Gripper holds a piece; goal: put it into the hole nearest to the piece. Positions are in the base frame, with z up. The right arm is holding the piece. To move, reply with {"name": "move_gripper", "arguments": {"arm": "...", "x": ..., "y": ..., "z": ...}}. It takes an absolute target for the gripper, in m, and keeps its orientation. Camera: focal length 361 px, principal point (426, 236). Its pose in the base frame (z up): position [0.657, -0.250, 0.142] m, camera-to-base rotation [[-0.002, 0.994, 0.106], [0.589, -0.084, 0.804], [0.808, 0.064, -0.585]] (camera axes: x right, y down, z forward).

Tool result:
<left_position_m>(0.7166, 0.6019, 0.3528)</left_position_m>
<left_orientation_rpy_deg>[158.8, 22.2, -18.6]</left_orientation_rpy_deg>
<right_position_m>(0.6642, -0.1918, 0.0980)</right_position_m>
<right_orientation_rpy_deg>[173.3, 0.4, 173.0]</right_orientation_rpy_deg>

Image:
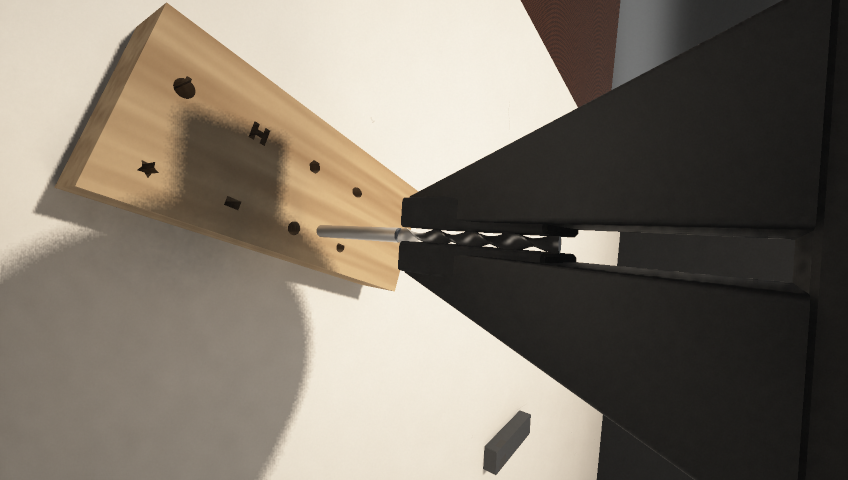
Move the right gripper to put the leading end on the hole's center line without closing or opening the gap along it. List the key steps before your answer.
Now at (0.6642, -0.1918, 0.0980)
Move by (-0.0004, -0.0021, 0.0000)
x: 0.6642 - 0.0004 = 0.6638
y: -0.1918 - 0.0021 = -0.1939
z: 0.0980 + 0.0000 = 0.0980
So: {"name": "move_gripper", "arguments": {"arm": "right", "x": 0.6638, "y": -0.1939, "z": 0.0980}}
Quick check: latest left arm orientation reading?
[158.8, 22.2, -18.6]
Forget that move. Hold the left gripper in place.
{"name": "move_gripper", "arguments": {"arm": "left", "x": 0.7166, "y": 0.6019, "z": 0.3528}}
